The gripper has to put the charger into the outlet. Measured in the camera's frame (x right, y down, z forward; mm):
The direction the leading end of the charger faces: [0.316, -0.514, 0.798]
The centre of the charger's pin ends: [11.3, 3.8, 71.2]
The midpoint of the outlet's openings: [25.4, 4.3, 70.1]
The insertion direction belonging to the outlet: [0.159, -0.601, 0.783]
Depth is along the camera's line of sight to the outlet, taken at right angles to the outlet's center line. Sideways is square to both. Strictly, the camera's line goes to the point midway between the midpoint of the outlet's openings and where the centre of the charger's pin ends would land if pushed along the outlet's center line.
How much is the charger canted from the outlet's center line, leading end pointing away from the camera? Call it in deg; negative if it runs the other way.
6

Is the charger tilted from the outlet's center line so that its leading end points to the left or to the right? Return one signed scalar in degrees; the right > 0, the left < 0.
8

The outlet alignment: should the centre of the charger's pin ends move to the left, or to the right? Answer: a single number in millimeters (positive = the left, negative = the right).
-14
